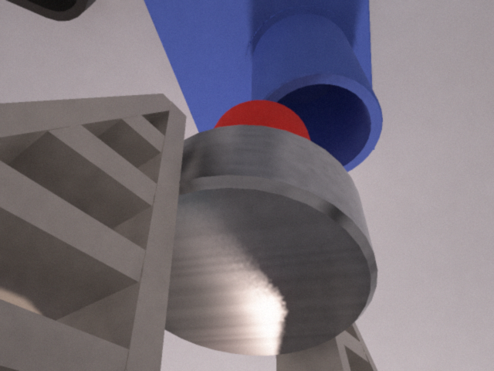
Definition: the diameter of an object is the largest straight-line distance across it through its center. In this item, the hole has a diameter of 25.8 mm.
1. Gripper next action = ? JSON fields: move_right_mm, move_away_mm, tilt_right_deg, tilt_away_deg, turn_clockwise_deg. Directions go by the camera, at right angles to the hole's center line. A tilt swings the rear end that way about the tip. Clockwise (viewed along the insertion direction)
{"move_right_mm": 12.9, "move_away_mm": 3.8, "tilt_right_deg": 3, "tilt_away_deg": 7, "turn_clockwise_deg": 0}

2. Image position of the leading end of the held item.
(260, 146)

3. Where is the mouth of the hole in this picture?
(315, 134)

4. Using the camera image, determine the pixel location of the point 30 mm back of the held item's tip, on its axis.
(247, 242)

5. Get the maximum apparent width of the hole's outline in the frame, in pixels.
110 px

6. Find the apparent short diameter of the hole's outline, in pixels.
89 px

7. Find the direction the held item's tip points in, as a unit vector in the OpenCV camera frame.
[0.10, -0.59, 0.81]

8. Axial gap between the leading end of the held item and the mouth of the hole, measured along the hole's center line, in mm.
7 mm

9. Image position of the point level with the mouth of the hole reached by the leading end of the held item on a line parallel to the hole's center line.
(260, 128)

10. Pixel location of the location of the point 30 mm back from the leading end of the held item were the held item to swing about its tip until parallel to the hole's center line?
(262, 256)
